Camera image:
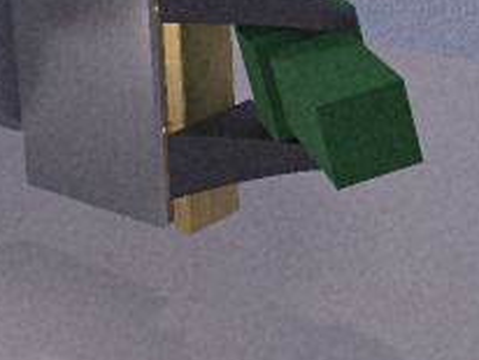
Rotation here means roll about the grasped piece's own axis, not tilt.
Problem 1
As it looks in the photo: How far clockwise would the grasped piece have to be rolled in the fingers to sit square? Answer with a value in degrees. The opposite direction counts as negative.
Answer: 12.7
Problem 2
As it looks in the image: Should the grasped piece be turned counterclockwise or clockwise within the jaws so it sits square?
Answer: clockwise
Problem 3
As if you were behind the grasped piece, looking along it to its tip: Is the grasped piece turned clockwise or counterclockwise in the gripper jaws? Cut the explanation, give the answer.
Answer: clockwise
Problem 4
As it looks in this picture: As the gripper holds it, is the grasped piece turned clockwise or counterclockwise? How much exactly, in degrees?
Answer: counterclockwise, 12.7 degrees
